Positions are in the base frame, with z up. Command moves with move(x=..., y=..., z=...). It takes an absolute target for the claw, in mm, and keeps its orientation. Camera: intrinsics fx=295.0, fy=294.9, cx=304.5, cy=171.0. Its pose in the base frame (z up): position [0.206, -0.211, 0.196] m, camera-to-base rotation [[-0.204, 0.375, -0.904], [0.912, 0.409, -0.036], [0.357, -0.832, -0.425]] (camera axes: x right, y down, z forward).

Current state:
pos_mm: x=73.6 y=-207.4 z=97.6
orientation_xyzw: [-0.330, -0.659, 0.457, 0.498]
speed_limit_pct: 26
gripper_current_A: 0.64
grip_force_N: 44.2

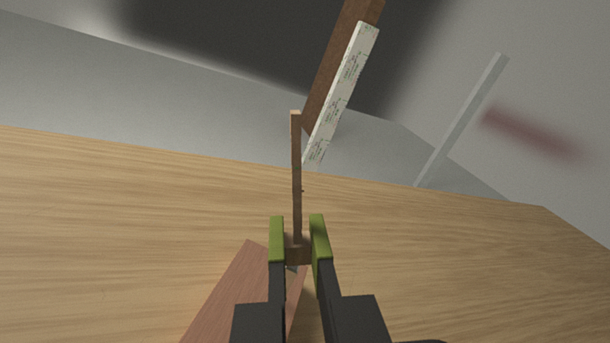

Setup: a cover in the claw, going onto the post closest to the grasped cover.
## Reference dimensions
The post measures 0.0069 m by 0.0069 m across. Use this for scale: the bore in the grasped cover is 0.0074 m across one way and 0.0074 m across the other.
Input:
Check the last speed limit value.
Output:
26%
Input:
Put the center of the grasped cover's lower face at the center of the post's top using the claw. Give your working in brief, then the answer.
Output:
Now at x=73.6 y=-207.4 z=97.6
Move by x=0.2 y=0.0 z=-6.3
x: 73.6 + 0.2 = 73.8
y: -207.4 + 0.0 = -207.4
z: 97.6 - 6.3 = 91.3
Final answer: move(x=73.8, y=-207.4, z=91.3)
